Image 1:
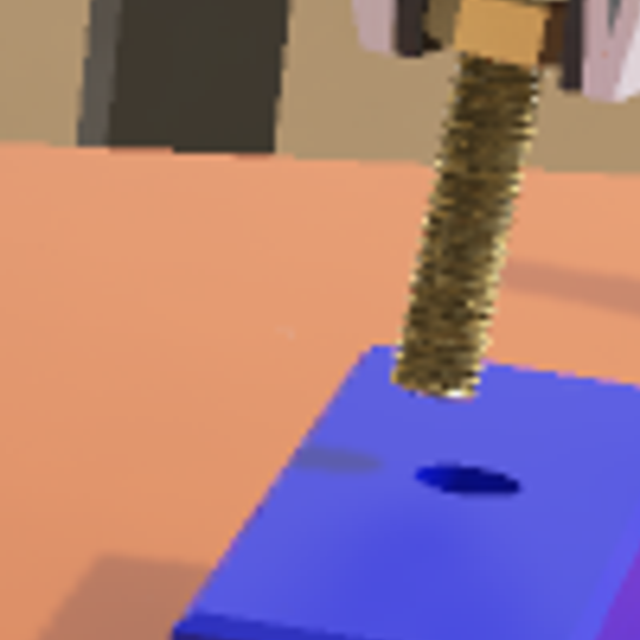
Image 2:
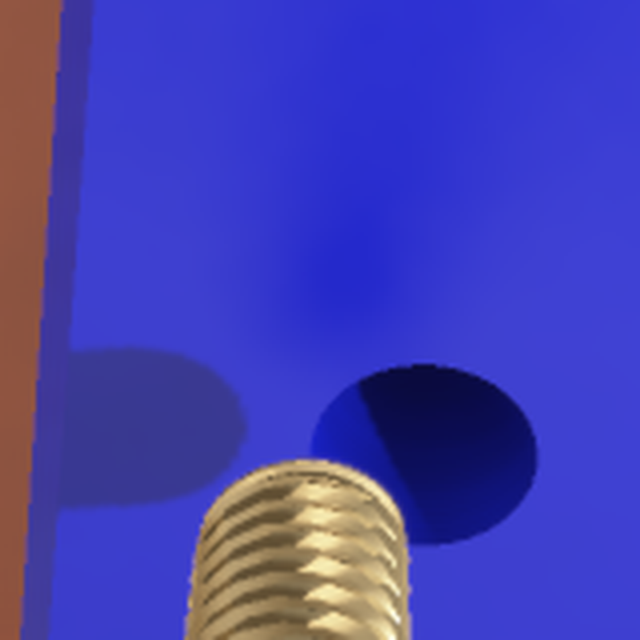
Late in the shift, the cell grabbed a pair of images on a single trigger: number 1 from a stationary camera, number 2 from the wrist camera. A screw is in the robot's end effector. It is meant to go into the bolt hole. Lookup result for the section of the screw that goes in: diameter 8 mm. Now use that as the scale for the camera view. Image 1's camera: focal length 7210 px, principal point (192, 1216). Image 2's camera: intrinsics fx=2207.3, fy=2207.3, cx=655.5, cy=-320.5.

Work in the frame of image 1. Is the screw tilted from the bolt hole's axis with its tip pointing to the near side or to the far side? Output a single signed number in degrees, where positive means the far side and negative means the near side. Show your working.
If it were straight, the screw would be seen about 75° from end-on
It's seen about 78° from end-on
Its tail end leans 78 - 75 = 3° to the far side, so its tip points to the near side
Final answer: -3
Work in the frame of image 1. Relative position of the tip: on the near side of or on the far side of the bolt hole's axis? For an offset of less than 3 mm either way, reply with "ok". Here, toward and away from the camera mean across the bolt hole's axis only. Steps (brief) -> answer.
Image 1: tip at (432, 388), bolt hole at (468, 481)
Image 2: tip at (302, 539), bolt hole at (424, 456)
Let g be the gap along the axis, d the offset away from image 1's camera, and s the offset to the right in image 1
s ≈ -4.1 mm
In image 1 it looks 7.4 mm out along the axis: 0.96 g + 0.27 d = 7.4
In image 2 it looks 3.2 mm out along the axis: 0.66 g - 0.75 d - 0.06 s = 3.2
Solving: g = 7.1 mm, d = 2.3 mm
Final answer: ok
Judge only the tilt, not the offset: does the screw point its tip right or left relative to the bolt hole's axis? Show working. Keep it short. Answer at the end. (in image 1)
Tip at (432, 388)
30 mm back along its center line: (505, 45)
If it were straight, that would be at (476, 43)
The difference has a component of 29.5 px right
At about 11.9 px/mm, that's 29.5 / 11.9 = 2.5 mm
Its tail end leans asin(2.5 / 30) = 5° that way, so its tip points left
Final answer: Left
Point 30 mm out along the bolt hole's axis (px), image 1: (512, 138)
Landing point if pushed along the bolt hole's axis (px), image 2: (323, 411)
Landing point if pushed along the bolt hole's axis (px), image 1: (421, 468)
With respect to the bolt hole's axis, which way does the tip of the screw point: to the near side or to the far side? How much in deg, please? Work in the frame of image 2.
Far side, 3°
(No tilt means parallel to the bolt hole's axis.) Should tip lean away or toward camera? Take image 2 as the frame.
toward
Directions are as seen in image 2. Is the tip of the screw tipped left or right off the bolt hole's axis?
Left
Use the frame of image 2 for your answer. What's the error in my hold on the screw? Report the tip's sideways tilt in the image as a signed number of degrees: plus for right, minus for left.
-4°
